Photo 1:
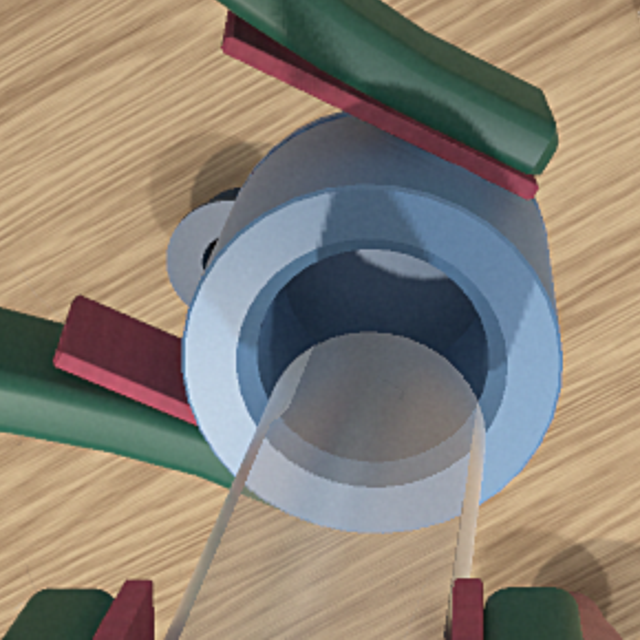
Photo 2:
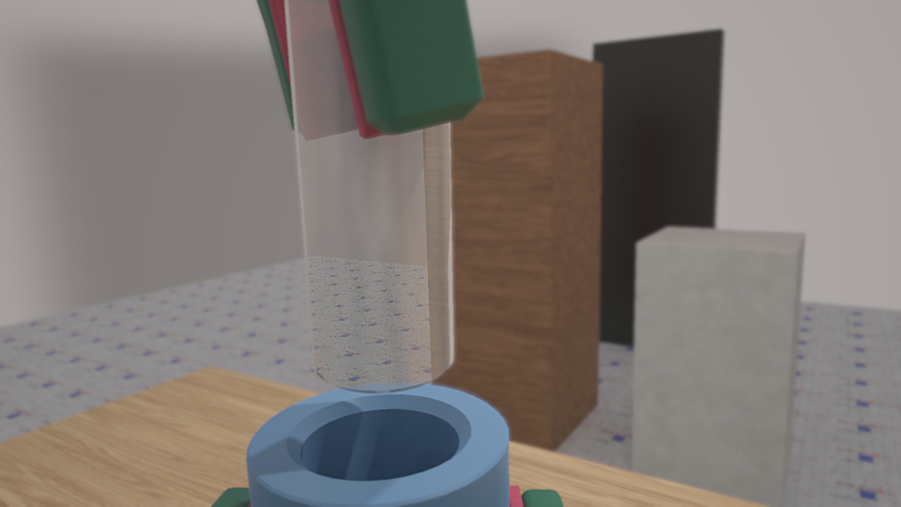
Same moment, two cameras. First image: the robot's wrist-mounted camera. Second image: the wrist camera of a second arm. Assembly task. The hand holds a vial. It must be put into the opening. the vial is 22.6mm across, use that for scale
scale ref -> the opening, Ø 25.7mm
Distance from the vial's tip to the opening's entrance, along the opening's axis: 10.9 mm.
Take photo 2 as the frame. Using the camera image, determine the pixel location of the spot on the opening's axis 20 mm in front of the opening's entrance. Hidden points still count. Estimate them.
(374, 312)
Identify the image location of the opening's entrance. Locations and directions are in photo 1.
(371, 366)
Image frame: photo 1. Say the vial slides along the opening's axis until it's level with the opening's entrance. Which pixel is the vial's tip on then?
(382, 380)
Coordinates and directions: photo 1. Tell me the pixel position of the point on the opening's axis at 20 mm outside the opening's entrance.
(357, 462)
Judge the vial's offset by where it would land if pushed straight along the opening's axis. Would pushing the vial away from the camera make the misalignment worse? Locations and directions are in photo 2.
Yes
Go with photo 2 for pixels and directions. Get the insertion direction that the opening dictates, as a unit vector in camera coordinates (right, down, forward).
[0.03, 0.98, 0.18]
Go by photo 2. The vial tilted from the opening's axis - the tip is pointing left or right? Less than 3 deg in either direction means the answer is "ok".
ok
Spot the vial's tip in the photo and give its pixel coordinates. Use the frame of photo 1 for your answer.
(376, 430)
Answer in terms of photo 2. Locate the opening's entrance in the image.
(380, 431)
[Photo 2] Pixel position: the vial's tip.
(384, 363)
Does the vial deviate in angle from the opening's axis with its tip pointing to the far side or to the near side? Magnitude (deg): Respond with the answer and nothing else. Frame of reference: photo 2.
4 deg to the far side
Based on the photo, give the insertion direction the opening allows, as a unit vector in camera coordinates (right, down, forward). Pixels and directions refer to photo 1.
[0.02, -0.25, 0.97]
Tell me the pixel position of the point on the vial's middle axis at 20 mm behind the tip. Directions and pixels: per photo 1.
(346, 539)
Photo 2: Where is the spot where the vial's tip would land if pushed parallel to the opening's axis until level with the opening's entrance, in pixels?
(387, 426)
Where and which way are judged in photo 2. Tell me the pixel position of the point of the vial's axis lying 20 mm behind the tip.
(378, 244)
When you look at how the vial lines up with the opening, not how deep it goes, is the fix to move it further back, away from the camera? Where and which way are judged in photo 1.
No
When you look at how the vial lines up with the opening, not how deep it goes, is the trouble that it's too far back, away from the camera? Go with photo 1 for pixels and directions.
Yes
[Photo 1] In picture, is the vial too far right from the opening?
Yes
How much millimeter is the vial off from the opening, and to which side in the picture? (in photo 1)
1 mm to the right
